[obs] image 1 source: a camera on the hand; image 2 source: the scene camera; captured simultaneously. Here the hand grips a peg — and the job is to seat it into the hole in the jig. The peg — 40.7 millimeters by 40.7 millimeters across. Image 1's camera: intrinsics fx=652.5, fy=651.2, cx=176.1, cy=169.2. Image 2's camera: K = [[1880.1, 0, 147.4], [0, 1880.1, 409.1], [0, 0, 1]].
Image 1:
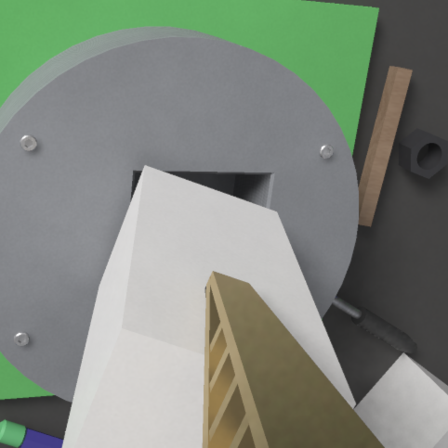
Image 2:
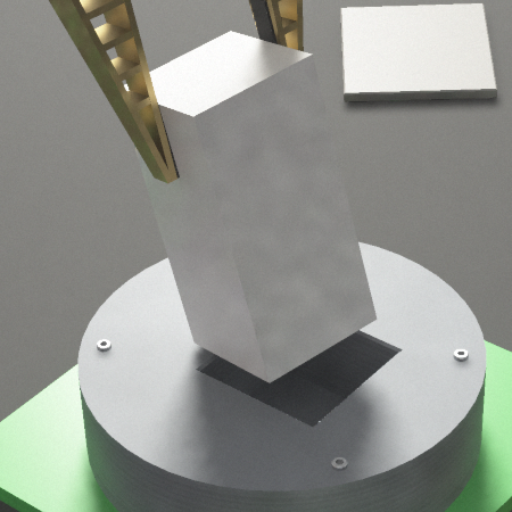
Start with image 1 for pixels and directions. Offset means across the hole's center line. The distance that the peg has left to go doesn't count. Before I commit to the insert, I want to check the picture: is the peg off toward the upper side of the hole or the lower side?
It's off toward the upper side in the picture.
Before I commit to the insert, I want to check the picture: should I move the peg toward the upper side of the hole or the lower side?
Move it toward the lower side in the picture.
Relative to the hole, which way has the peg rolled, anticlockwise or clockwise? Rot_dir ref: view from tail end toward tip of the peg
clockwise
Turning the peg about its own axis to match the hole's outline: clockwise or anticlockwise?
anticlockwise
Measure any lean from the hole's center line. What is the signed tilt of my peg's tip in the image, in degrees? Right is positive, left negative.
15°
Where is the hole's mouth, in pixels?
(198, 240)
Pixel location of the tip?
(186, 249)
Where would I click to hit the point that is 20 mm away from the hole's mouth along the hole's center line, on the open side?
(218, 268)
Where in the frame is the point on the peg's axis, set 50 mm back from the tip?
(190, 344)
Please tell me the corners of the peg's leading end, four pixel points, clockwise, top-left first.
(144, 165), (277, 211), (224, 327), (99, 285)
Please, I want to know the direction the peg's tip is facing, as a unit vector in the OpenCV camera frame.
[0.00, -0.30, 0.95]
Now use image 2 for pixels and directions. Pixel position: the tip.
(284, 331)
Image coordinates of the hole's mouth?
(299, 359)
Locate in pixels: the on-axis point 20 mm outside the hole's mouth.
(298, 307)
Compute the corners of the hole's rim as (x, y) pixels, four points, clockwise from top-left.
(199, 369), (287, 299), (398, 350), (312, 424)
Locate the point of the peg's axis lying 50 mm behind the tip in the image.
(244, 185)
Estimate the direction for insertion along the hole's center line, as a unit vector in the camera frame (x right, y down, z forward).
[0.07, 0.76, 0.65]
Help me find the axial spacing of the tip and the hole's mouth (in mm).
7.8 mm
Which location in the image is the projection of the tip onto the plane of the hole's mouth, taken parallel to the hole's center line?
(284, 351)
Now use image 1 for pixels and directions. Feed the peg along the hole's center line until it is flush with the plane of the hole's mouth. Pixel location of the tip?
(179, 239)
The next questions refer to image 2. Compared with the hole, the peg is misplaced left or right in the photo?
Left
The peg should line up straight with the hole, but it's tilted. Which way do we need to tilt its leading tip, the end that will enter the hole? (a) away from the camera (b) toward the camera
a
